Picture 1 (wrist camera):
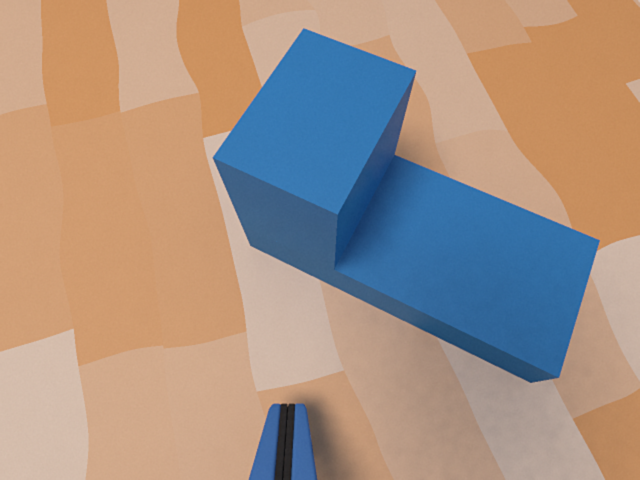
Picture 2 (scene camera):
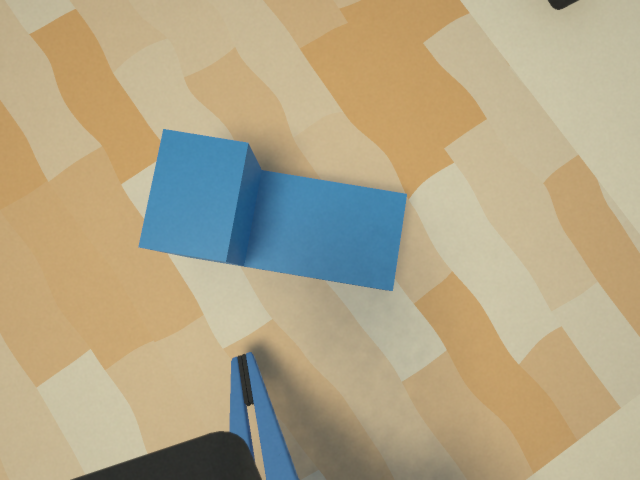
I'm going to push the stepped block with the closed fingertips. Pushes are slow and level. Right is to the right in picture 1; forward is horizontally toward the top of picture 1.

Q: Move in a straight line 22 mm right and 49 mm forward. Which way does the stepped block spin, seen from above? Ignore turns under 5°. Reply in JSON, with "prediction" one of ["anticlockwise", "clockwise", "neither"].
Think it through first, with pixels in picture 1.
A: The push goes from (288, 407) to (361, 243).
In picture 1, it goes mostly up.
The center of mass is at (378, 210). Projected to the push's height, it's at (376, 220).
The push's line passes through the center of mass.
Pushing up, through the center of mass, slides it with almost no turn.
Answer: {"prediction": "neither"}

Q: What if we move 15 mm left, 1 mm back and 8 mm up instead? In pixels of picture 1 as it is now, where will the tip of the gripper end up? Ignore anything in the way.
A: (225, 412)

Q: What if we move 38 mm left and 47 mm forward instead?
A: (172, 248)

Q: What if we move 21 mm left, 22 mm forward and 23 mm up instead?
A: (197, 308)

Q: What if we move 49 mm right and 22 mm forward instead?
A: (456, 326)

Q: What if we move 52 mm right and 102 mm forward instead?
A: (439, 105)

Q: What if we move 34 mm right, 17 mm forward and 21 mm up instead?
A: (422, 331)
